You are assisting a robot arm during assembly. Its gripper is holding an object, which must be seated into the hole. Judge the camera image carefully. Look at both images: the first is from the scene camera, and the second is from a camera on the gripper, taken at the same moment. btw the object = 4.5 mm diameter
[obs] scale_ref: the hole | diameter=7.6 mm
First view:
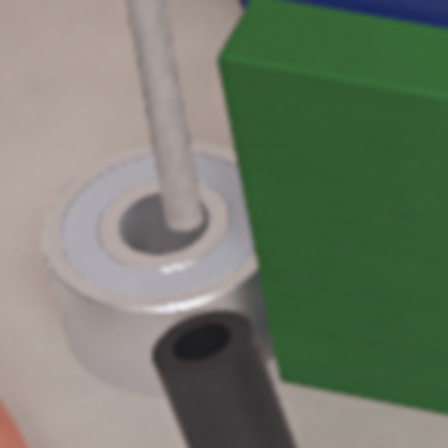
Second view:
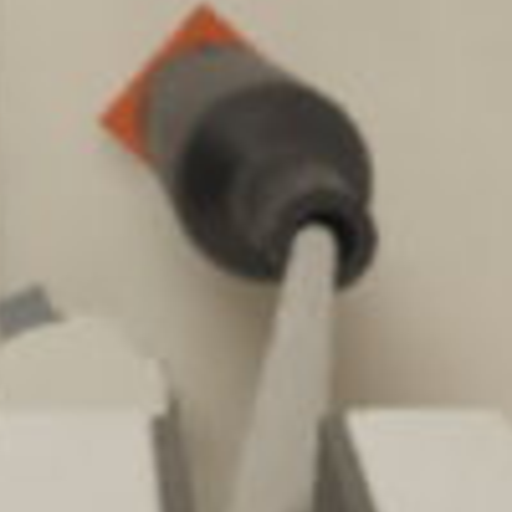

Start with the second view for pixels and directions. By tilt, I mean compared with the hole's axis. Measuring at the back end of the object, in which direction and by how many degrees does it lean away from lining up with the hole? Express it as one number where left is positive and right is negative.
+10°
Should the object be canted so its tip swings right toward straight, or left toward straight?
Left
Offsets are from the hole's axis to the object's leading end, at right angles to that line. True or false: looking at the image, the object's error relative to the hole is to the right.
False
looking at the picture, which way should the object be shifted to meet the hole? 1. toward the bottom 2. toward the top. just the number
1
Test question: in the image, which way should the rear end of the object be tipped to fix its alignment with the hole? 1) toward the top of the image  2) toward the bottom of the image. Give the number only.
2
